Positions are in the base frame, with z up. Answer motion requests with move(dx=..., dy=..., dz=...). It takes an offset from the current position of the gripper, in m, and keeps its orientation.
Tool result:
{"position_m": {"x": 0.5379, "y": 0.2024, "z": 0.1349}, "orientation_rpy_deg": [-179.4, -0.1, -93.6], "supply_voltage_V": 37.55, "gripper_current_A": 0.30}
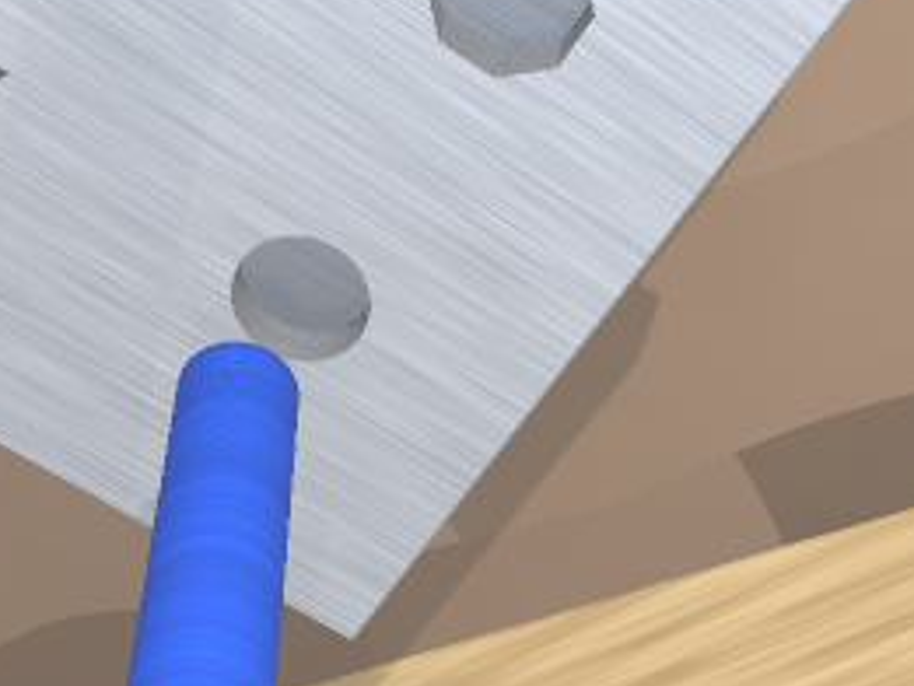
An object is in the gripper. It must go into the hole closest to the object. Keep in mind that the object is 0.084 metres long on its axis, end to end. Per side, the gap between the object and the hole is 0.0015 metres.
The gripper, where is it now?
{"x": 0.5379, "y": 0.2024, "z": 0.1349}
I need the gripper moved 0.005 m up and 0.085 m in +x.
move(dx=0.0850, dy=0.0000, dz=0.0050)
